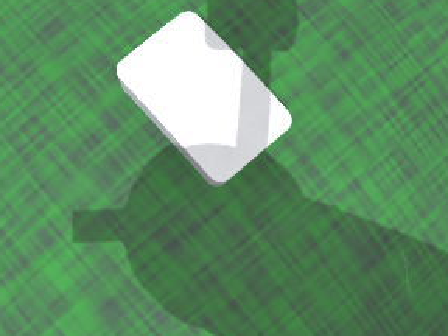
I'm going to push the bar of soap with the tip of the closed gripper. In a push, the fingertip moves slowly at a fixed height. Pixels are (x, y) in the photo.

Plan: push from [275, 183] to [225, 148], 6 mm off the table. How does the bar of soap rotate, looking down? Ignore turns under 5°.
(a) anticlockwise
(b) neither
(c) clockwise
c
